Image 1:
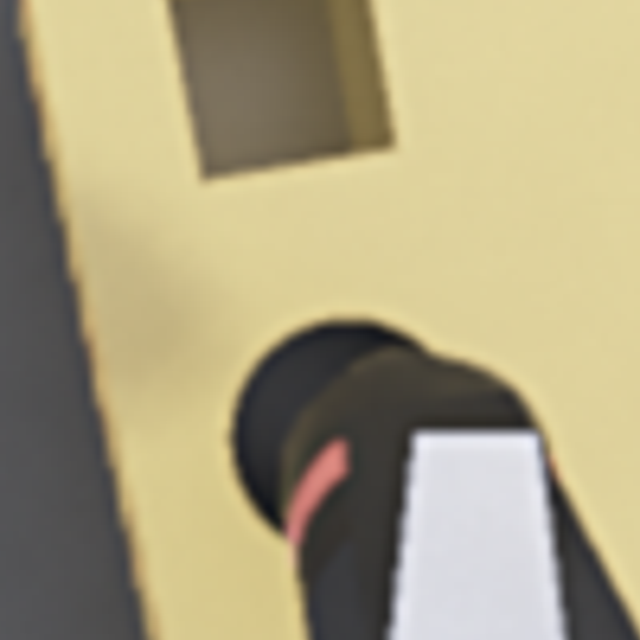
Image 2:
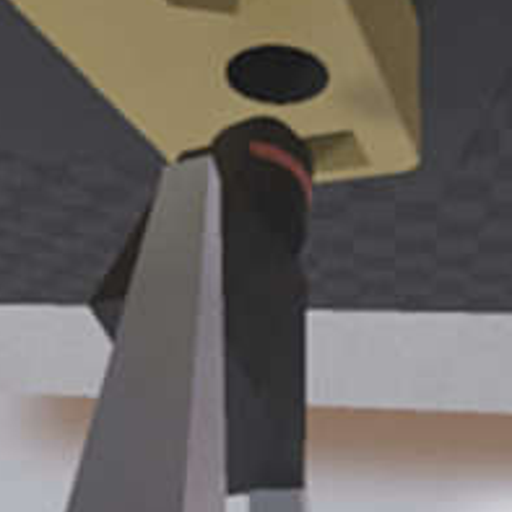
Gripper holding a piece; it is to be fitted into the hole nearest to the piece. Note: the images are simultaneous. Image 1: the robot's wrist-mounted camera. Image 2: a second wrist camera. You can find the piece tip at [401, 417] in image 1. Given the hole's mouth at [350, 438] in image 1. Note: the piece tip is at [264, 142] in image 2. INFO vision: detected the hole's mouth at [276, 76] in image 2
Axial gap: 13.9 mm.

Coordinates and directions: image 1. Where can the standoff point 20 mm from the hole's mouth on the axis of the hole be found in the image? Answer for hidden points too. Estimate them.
[387, 464]
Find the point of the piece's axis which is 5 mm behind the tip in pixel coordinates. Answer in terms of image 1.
[409, 449]
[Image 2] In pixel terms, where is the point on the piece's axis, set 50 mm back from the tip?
[225, 316]
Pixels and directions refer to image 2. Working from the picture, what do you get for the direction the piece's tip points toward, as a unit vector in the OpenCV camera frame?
[0.15, -0.63, 0.76]
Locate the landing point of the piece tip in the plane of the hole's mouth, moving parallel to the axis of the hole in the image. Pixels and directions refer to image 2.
[269, 85]
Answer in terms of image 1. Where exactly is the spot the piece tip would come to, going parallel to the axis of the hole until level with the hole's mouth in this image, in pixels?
[374, 403]
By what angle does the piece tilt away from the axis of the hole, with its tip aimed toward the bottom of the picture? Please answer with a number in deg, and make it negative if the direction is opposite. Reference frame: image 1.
-26
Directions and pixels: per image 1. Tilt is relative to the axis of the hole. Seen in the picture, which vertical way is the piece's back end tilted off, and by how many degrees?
Down, 26°
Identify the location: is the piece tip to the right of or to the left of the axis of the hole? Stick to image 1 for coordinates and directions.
right
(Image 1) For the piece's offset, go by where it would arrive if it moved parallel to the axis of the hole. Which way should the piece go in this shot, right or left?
It should go left.
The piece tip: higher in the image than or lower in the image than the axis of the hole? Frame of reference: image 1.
higher
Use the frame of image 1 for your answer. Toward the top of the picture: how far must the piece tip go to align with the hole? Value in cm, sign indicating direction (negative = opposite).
-0.32
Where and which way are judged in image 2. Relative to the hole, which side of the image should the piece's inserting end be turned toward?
Left
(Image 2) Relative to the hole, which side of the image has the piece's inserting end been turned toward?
Right
